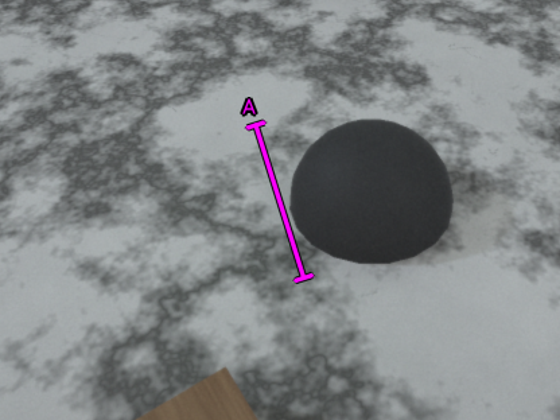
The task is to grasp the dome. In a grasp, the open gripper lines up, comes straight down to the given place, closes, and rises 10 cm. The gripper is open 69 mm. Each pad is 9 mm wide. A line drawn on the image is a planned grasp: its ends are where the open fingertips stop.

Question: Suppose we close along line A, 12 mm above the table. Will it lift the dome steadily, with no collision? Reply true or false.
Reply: false
